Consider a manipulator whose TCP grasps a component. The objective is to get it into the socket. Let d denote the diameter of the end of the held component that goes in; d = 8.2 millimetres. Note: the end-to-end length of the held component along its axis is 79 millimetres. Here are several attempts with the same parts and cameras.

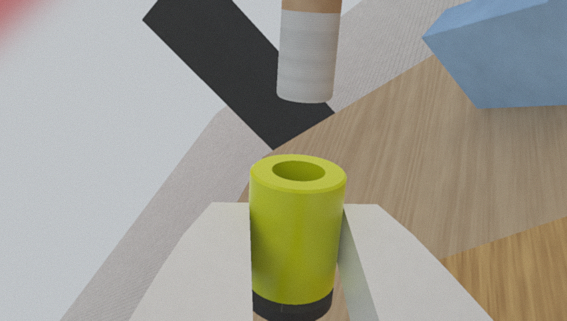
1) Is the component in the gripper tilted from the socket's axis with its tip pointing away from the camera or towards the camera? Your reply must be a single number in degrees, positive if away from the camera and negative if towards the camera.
0
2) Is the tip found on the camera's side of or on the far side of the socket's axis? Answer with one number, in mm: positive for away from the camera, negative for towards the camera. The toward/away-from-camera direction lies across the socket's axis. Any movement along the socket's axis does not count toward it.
0.0
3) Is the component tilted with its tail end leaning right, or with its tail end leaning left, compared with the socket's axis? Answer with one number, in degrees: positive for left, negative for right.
0
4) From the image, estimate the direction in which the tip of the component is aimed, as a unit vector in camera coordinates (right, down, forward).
[-0.06, 0.93, 0.36]

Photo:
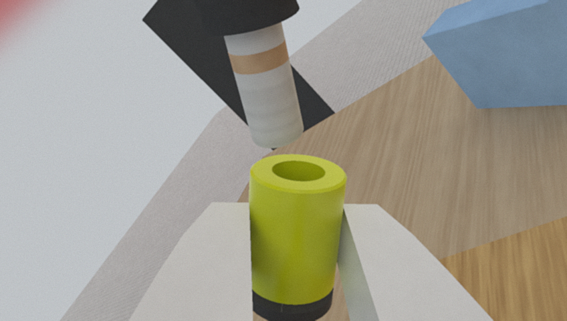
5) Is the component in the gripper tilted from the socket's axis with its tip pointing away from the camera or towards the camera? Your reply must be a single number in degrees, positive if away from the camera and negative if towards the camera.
11
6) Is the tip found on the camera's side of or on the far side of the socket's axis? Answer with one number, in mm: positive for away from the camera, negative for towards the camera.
2.2
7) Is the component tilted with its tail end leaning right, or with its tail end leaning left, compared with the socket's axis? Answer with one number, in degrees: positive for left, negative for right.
15
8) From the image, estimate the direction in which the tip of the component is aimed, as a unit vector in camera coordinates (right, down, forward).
[0.20, 0.84, 0.51]

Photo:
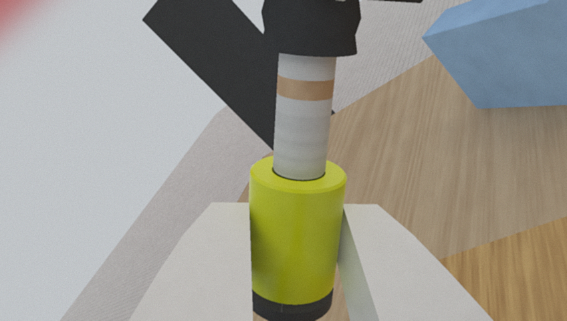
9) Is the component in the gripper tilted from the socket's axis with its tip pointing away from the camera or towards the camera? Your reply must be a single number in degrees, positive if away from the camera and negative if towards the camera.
0
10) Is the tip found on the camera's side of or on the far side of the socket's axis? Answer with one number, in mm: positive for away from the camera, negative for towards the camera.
0.0
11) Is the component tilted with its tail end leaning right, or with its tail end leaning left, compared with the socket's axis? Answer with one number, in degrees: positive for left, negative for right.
0
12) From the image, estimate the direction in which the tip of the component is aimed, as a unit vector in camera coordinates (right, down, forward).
[-0.06, 0.93, 0.36]

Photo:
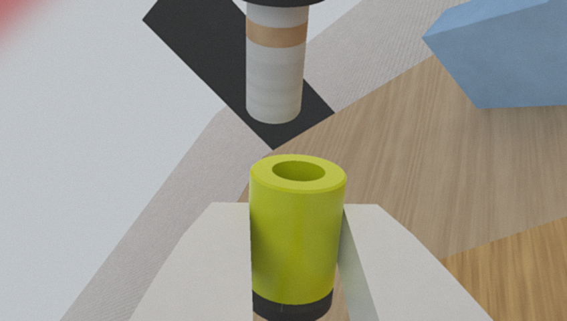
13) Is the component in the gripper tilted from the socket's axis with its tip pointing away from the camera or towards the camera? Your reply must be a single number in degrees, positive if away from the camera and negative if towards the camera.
18
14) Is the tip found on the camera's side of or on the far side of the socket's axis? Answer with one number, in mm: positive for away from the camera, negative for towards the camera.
1.7
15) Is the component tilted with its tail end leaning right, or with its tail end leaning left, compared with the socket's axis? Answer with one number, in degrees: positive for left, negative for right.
0
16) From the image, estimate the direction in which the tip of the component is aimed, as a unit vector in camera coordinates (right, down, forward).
[-0.05, 0.77, 0.63]
